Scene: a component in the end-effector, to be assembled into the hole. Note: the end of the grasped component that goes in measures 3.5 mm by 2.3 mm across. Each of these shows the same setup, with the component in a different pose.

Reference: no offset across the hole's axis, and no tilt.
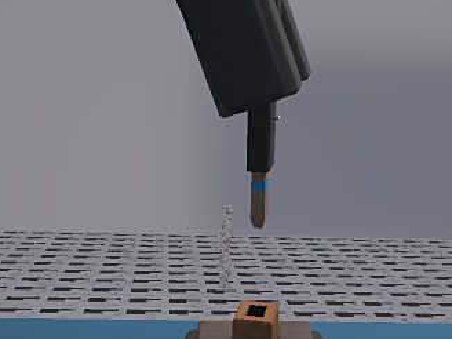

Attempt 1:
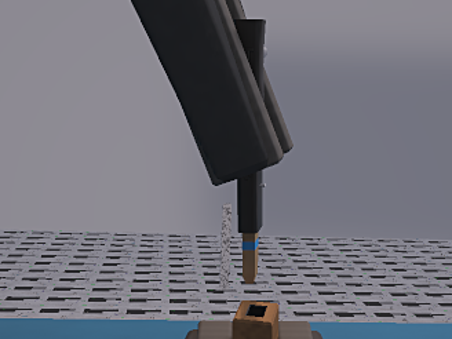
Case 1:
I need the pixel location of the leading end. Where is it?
x=250, y=282
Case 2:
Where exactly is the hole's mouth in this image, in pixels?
x=256, y=310

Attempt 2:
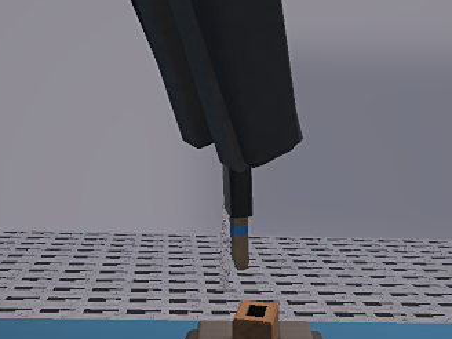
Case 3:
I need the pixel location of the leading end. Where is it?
x=240, y=268
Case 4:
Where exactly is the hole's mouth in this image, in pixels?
x=256, y=310

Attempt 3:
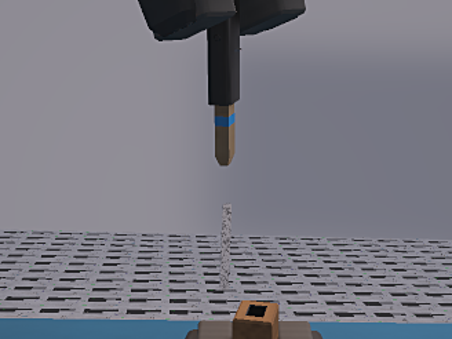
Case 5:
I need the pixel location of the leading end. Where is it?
x=225, y=164
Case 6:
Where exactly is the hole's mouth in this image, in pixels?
x=256, y=310

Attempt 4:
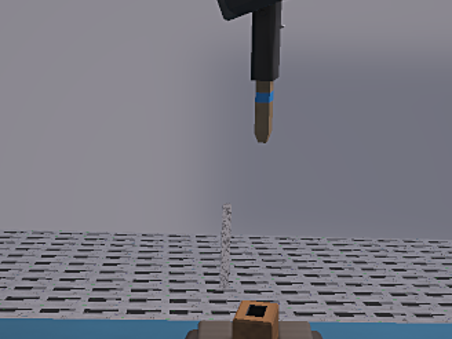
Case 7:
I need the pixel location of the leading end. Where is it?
x=262, y=141
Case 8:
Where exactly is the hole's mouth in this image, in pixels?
x=256, y=310

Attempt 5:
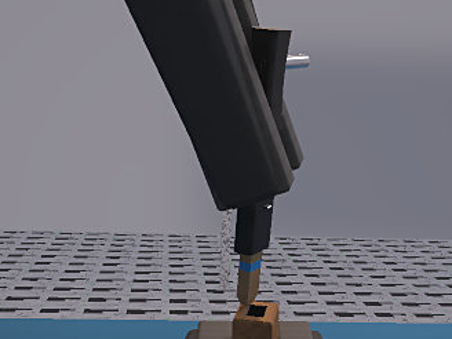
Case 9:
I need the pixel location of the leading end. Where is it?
x=246, y=303
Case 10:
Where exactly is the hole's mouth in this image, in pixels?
x=256, y=310

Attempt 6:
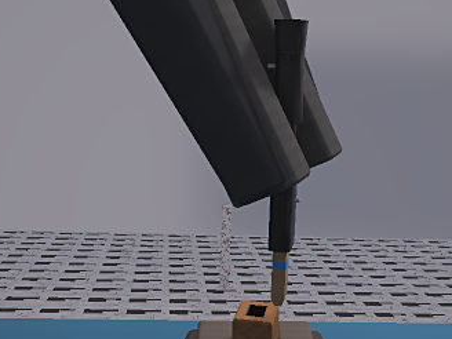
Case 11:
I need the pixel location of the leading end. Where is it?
x=278, y=304
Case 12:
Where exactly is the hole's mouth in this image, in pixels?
x=256, y=310

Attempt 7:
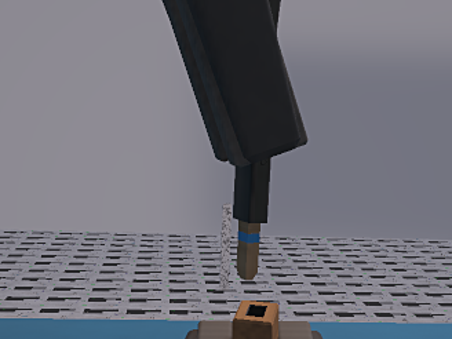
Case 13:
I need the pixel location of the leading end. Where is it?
x=246, y=279
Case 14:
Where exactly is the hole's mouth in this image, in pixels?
x=256, y=310
